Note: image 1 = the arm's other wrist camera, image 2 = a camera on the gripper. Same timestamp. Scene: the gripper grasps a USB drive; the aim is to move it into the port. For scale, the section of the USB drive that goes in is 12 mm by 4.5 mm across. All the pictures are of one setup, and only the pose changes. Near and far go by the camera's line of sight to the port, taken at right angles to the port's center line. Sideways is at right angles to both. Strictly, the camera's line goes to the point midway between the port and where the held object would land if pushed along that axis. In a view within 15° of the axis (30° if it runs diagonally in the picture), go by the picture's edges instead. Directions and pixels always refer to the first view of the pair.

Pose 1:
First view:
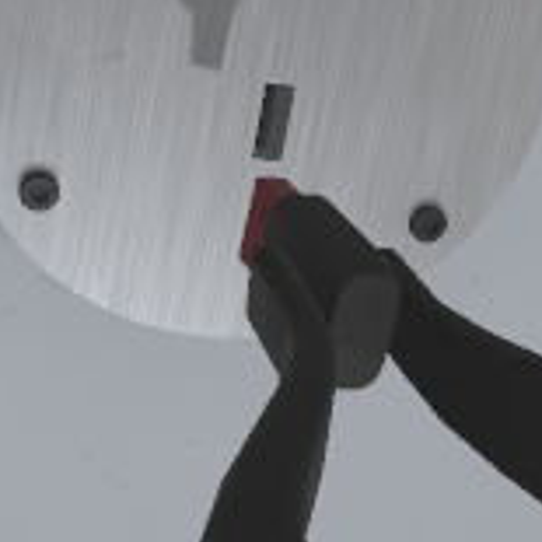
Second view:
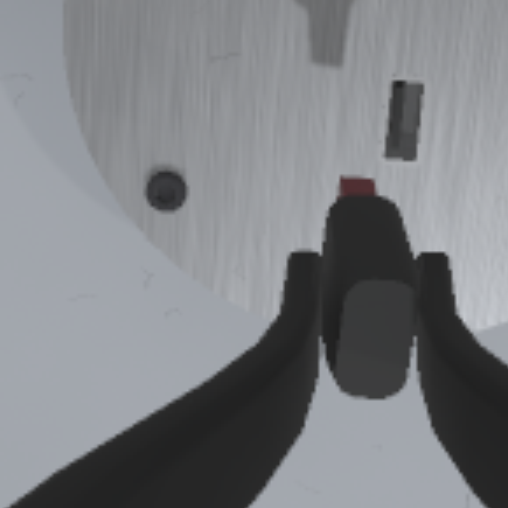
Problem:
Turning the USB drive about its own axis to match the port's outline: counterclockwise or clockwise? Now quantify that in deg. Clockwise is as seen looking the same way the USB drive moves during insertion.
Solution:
3 deg counterclockwise
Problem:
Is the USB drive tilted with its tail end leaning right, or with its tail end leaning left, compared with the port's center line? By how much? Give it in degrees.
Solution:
5 deg right
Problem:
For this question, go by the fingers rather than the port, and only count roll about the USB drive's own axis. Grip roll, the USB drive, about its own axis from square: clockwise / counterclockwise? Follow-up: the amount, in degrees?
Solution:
7 deg clockwise
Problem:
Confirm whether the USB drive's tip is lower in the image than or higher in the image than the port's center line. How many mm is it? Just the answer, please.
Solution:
5 mm lower
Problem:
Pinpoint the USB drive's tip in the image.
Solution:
(261, 217)
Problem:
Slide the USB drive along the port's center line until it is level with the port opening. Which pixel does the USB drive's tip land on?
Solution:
(224, 152)
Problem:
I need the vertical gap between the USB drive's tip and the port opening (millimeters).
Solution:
24

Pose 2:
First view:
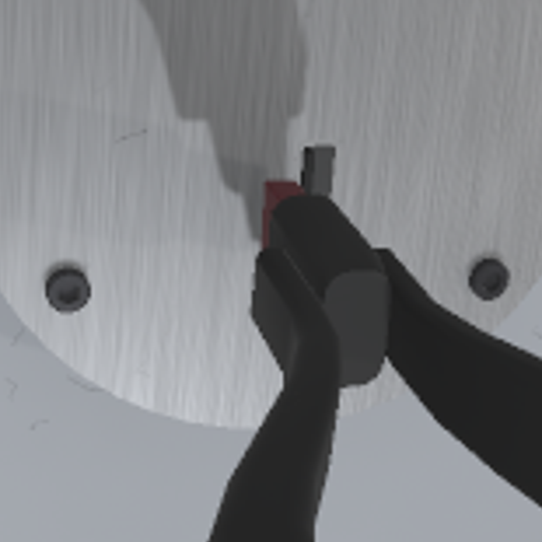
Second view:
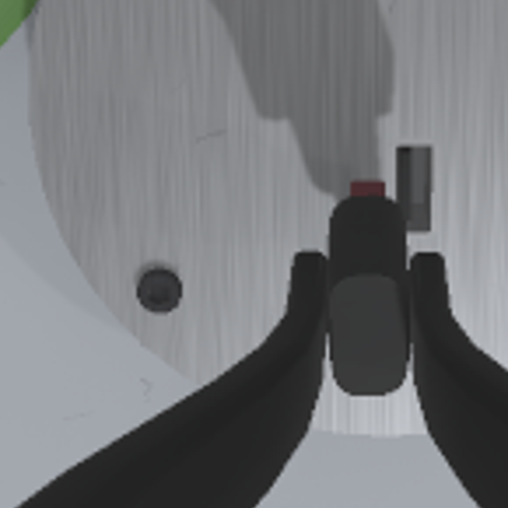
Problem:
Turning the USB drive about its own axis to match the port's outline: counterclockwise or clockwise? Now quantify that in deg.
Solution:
2 deg clockwise
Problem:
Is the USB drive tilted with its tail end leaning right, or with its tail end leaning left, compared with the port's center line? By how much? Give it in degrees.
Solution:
2 deg left
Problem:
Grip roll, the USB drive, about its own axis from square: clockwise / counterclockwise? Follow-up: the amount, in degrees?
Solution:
2 deg counterclockwise
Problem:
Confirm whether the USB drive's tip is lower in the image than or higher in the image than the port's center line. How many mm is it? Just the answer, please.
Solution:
4 mm lower
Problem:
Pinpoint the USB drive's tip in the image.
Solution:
(277, 221)
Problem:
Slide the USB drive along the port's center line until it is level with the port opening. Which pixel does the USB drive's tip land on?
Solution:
(271, 214)
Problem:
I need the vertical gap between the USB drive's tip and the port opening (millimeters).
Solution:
3

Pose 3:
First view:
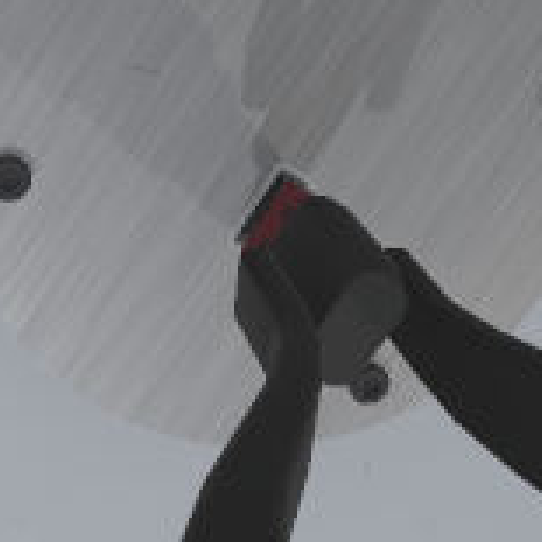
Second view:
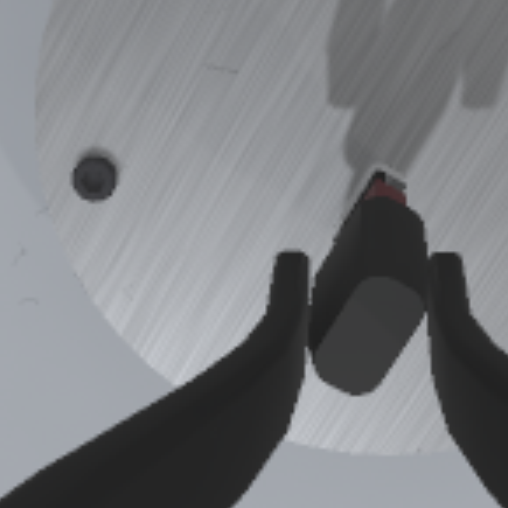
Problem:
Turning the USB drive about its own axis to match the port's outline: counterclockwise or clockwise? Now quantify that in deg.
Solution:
0 deg
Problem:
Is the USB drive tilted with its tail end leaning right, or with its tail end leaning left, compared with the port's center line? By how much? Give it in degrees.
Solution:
0 deg
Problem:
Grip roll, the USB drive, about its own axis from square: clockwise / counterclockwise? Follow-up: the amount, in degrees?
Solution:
30 deg clockwise
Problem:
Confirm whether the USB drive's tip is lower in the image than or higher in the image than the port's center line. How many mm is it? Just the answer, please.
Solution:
0 mm
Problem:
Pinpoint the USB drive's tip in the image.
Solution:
(277, 221)
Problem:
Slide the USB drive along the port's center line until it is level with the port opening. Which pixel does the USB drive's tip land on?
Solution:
(270, 212)
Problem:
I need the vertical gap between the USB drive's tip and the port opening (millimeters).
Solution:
4

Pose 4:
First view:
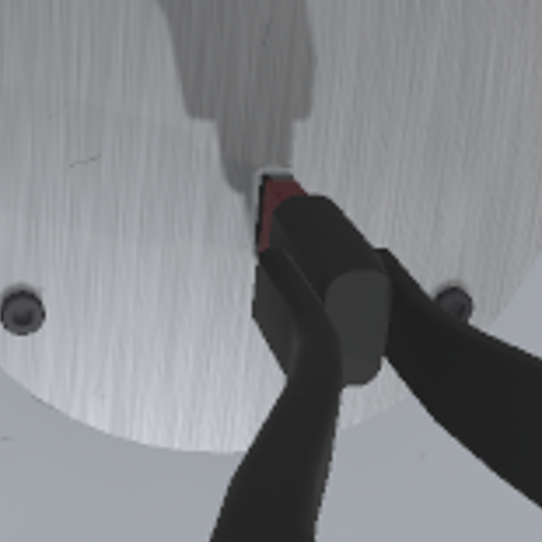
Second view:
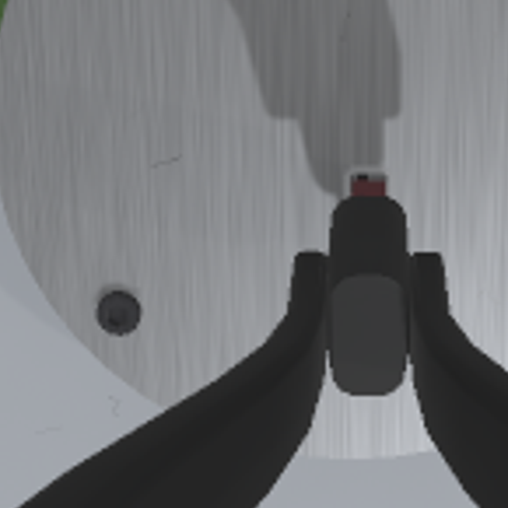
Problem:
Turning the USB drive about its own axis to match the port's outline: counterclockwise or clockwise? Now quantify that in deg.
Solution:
0 deg
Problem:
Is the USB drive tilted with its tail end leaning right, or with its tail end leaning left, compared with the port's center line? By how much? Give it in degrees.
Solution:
0 deg
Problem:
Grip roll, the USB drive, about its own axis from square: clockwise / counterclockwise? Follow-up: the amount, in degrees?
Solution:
0 deg
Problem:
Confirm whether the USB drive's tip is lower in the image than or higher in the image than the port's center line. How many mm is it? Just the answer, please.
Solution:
0 mm
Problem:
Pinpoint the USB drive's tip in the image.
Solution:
(277, 221)
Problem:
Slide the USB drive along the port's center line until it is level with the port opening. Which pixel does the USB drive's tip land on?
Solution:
(273, 215)
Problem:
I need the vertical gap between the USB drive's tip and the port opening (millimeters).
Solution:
2

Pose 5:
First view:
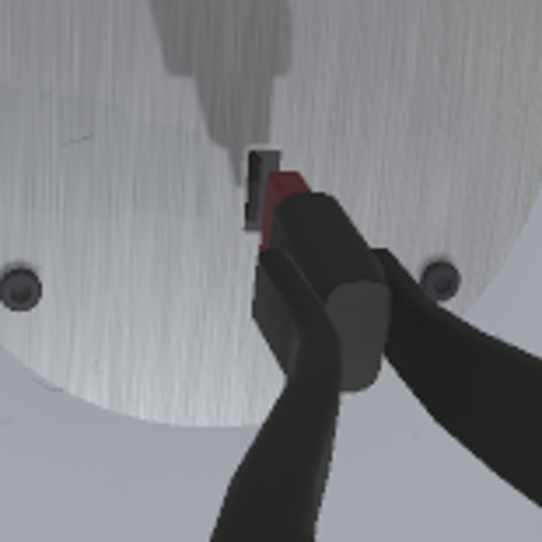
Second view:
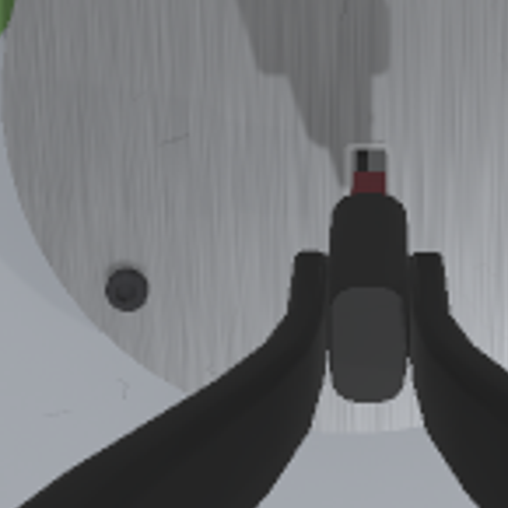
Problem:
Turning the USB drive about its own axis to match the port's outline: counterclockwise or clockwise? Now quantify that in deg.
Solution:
1 deg counterclockwise
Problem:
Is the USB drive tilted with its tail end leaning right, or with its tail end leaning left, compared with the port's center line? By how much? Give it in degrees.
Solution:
0 deg
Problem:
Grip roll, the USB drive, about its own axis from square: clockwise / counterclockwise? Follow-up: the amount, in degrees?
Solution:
0 deg
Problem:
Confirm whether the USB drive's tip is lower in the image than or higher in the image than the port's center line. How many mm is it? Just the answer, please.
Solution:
0 mm
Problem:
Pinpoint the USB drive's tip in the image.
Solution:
(278, 211)
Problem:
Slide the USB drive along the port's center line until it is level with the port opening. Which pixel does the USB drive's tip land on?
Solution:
(262, 191)
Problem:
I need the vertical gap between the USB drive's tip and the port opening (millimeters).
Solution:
9

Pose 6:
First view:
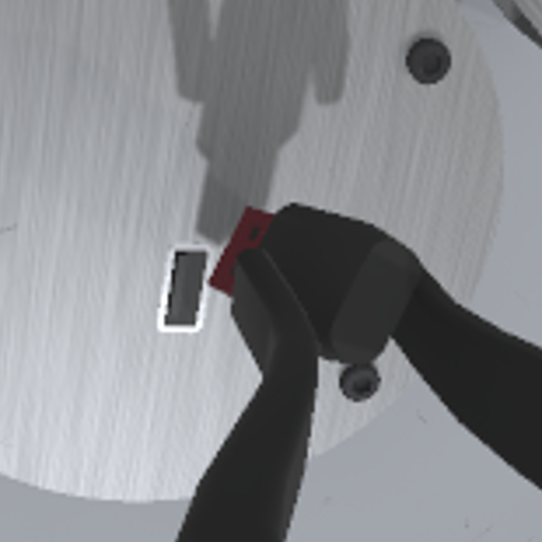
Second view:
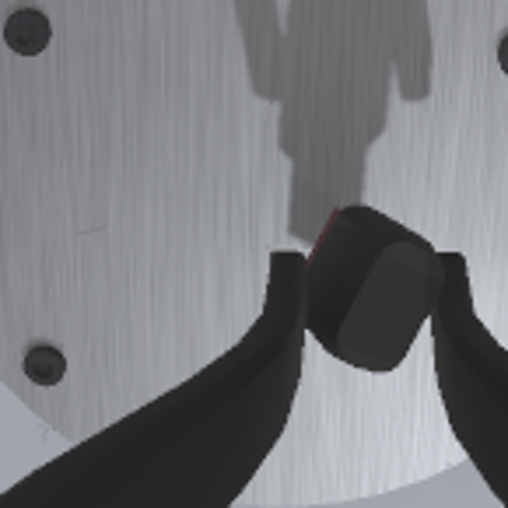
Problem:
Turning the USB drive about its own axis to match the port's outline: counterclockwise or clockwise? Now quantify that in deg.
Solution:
28 deg counterclockwise
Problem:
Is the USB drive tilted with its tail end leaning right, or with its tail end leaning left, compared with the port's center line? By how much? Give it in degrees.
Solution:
19 deg right
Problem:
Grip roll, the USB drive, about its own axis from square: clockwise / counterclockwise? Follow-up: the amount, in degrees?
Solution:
29 deg clockwise
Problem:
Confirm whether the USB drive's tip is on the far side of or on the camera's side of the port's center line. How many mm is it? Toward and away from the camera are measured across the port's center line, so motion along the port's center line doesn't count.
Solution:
4 mm to the camera's side
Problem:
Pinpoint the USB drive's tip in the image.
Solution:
(238, 251)
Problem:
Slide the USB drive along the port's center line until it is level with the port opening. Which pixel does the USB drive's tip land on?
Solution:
(232, 239)
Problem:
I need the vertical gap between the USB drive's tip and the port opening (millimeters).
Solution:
4
